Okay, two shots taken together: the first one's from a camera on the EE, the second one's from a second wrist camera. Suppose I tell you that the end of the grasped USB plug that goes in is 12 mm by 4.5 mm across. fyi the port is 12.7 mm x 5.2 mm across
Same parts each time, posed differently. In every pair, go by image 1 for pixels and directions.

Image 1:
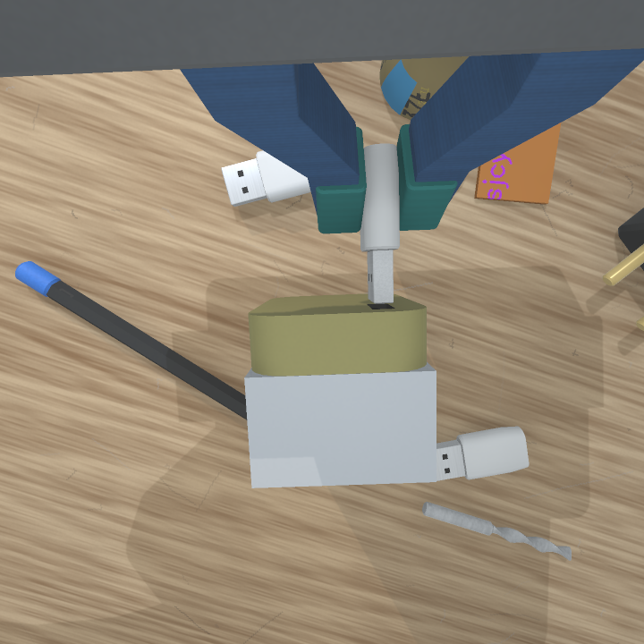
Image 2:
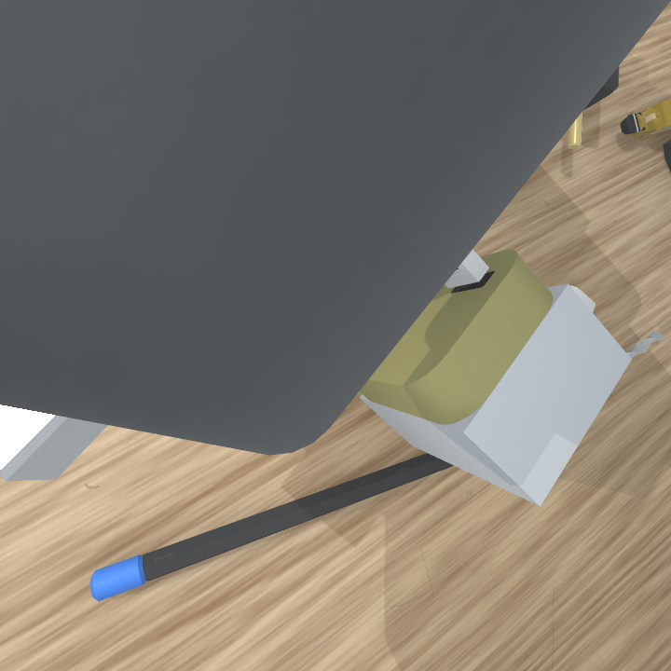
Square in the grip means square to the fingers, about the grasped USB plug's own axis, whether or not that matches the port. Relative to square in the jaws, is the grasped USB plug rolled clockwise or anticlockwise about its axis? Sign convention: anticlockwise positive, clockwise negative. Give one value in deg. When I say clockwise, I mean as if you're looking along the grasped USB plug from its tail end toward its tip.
0
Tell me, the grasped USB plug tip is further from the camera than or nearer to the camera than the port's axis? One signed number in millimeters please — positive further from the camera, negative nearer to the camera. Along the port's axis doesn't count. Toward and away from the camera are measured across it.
0.0
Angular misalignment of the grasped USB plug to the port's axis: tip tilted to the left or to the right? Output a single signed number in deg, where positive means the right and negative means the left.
0
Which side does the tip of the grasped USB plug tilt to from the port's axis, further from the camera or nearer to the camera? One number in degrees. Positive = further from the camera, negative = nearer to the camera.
0
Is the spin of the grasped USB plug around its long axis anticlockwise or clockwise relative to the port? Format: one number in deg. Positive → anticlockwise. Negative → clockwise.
0

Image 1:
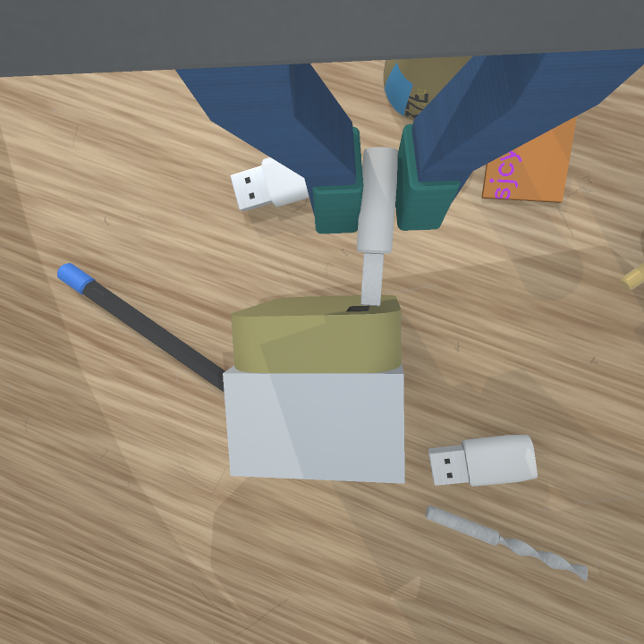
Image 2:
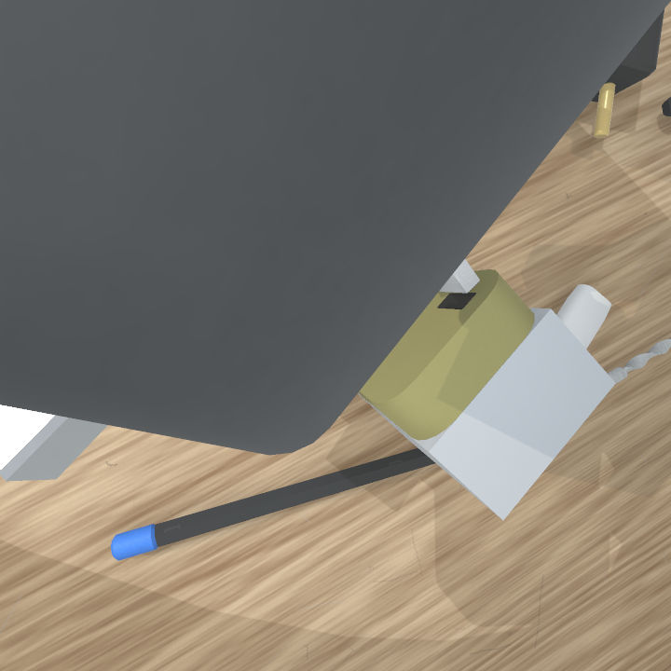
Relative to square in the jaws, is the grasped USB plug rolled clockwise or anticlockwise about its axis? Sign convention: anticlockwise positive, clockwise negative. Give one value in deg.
-8
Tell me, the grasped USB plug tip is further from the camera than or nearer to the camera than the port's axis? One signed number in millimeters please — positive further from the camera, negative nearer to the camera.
-0.1
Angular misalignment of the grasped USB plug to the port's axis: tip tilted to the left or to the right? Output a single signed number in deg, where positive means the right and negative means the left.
-5
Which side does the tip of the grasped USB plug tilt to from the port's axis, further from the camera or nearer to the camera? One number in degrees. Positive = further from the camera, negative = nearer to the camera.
4
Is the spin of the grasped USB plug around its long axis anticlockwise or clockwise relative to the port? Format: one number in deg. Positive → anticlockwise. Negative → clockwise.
1
